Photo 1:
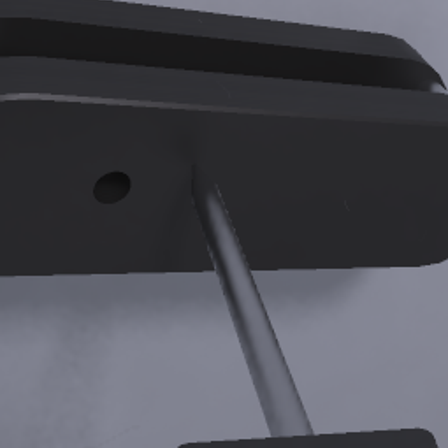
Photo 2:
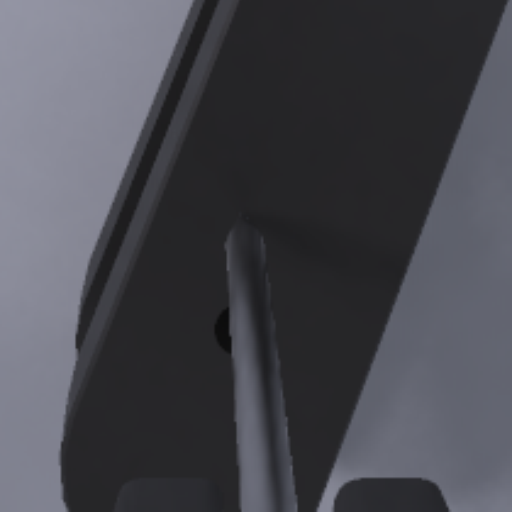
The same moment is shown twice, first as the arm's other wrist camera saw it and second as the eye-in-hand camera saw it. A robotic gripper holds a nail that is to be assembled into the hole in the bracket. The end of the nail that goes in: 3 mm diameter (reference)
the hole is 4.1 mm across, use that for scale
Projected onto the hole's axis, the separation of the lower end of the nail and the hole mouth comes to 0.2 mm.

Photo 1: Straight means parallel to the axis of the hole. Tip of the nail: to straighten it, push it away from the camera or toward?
Toward

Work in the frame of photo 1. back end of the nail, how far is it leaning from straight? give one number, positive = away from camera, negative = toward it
-2°

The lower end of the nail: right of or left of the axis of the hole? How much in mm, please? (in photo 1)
9 mm right

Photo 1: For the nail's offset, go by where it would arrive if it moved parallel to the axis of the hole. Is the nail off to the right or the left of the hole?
It's off to the right.

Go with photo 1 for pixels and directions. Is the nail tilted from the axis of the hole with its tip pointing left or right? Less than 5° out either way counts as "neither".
neither
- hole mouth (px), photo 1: [112, 187]
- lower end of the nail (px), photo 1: [194, 165]
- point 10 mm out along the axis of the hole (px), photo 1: [127, 263]
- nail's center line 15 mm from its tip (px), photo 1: [233, 273]
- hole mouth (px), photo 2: [239, 329]
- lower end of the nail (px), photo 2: [242, 215]
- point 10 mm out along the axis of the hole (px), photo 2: [250, 416]
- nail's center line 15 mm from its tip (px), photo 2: [252, 330]
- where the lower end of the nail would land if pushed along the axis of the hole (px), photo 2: [242, 214]
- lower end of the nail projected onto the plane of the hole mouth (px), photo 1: [194, 164]
